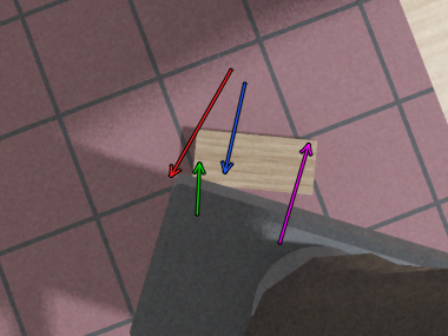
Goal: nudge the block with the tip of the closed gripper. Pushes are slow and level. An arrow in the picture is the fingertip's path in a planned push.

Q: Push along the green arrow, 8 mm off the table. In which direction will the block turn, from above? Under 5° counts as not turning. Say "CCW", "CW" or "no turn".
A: CW
